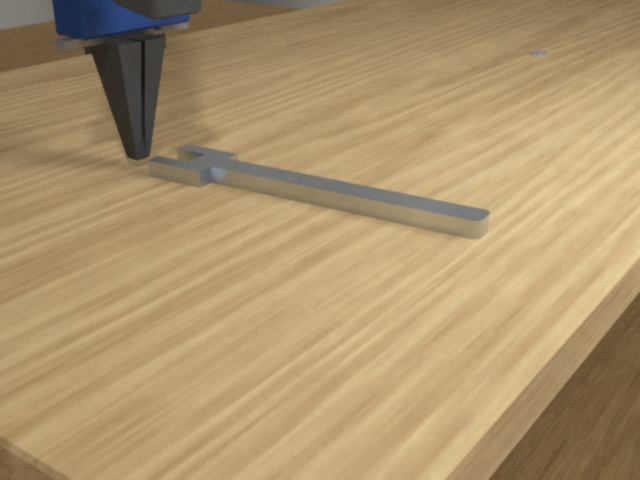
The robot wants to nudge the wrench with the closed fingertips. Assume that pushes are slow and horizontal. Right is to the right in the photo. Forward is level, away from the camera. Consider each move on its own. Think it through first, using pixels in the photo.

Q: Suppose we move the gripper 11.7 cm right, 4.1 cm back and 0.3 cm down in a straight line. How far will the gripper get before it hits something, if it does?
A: Path of the gripper's tip: [138, 157] to [310, 182]
Height above the table: 0.7 cm to 0.4 cm
After 1.3 cm, a finger hits the wrench at [159, 156].
Answer: About 1.3 cm

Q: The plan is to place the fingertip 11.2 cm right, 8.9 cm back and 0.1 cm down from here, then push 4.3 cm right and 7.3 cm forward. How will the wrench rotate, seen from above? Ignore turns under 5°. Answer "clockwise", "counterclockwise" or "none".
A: Center of mass: [296, 186]
Path: [300, 207] to [368, 165]
Looking along the push, its line passes 2.1 cm right of the center of mass.
Pushing on the right turns it counterclockwise.
Answer: counterclockwise
